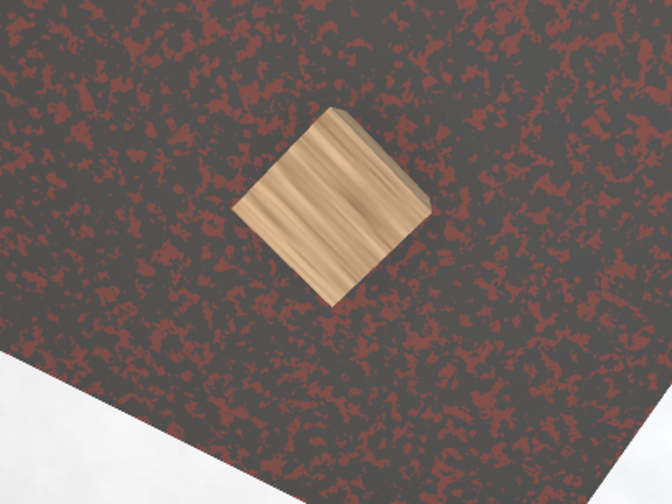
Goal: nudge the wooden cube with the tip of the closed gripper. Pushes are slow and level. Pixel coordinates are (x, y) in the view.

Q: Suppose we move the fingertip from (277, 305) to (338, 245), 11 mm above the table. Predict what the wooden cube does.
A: It slides, and turns counterclockwise by about 25° (seen from above).
